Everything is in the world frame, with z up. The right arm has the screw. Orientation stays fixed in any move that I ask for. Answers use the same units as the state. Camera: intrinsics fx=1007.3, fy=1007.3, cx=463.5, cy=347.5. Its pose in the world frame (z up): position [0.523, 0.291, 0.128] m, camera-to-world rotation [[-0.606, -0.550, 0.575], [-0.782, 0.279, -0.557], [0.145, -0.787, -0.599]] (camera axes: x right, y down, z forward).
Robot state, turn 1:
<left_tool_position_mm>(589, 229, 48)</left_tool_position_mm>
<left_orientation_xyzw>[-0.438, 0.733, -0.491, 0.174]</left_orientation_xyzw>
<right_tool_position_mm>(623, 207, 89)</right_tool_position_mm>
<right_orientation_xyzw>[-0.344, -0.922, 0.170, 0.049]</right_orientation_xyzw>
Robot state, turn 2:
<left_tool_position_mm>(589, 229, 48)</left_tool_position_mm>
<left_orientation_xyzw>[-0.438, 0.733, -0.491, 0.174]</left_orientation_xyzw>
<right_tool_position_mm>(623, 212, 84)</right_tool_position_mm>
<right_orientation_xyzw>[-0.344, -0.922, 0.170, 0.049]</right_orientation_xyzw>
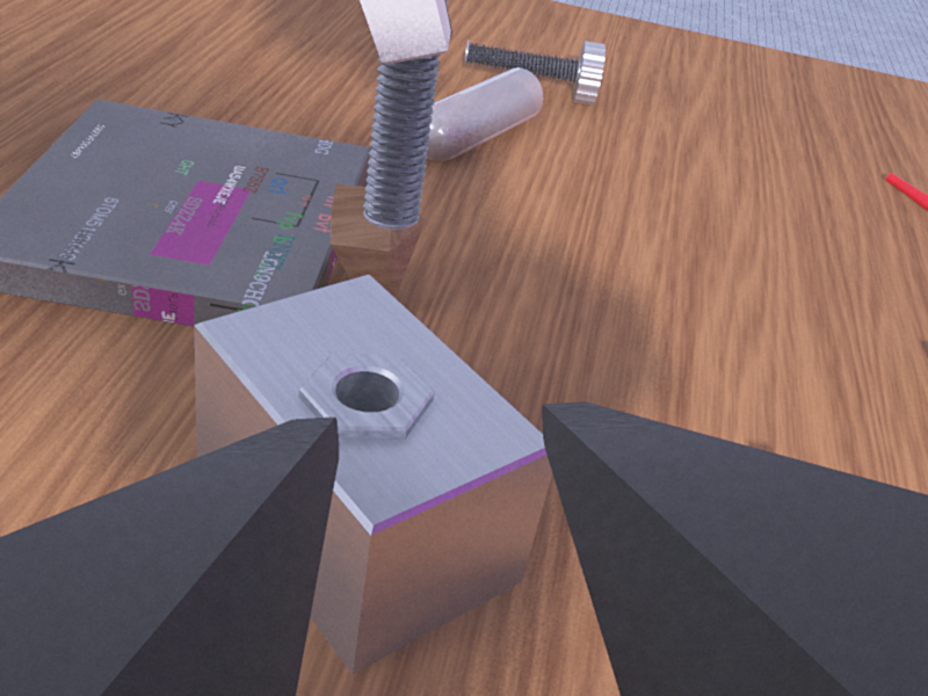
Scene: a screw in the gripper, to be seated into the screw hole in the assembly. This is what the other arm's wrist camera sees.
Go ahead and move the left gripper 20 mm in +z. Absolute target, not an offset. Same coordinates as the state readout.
(589, 229, 68)
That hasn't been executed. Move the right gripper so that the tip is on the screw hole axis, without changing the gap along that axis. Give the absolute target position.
(616, 218, 84)
